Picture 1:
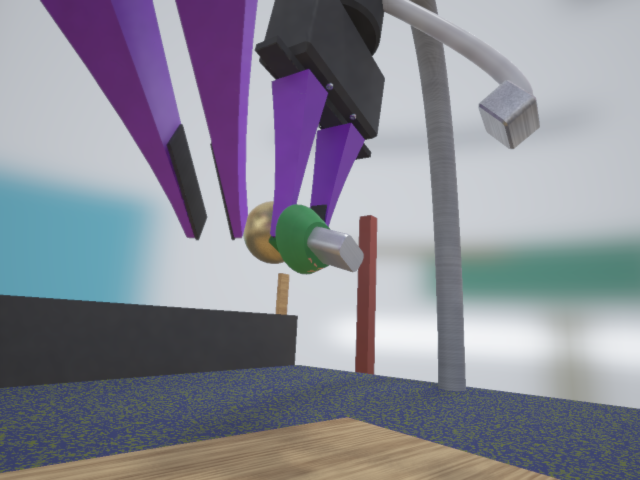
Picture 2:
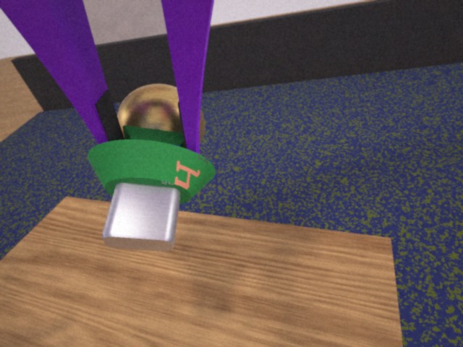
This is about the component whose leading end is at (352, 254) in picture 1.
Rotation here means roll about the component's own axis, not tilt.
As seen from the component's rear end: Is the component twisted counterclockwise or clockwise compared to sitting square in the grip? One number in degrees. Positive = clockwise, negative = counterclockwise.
-12

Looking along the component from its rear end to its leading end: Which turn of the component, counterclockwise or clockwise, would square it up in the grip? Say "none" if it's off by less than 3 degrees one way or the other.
Clockwise
